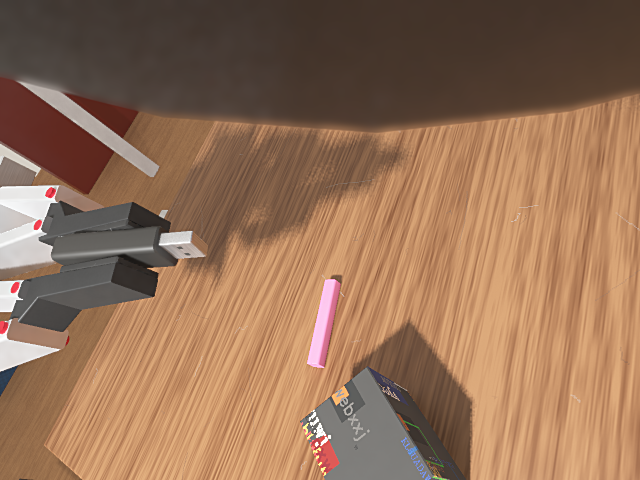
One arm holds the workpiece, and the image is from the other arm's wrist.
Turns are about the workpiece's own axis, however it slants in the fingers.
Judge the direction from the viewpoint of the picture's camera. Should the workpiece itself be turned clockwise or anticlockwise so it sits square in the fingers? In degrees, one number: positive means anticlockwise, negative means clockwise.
2
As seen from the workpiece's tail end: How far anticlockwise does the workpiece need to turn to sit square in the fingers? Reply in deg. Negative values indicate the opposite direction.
-2
